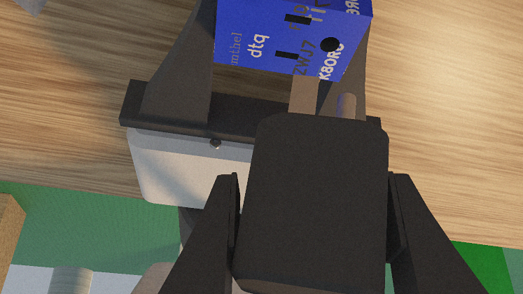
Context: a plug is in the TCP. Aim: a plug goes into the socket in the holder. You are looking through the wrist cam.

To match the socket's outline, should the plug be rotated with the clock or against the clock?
with
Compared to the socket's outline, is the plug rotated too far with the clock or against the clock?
against
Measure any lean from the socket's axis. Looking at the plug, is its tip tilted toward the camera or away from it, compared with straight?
toward
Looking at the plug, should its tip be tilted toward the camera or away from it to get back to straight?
away
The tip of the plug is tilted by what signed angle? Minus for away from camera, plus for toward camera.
+3°
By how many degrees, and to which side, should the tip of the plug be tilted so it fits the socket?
6° to the left
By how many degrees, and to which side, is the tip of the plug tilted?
6° to the right
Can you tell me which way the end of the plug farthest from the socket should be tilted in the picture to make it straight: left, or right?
Right
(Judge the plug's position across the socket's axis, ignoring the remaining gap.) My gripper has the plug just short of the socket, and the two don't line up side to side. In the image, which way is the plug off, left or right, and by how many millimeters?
Right, 4 mm
